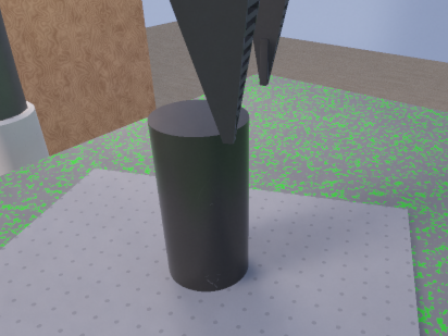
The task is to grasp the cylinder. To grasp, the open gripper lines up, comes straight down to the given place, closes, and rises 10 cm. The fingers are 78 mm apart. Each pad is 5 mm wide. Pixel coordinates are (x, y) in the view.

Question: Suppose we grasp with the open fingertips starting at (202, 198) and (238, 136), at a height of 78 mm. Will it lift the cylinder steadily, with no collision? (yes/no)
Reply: yes
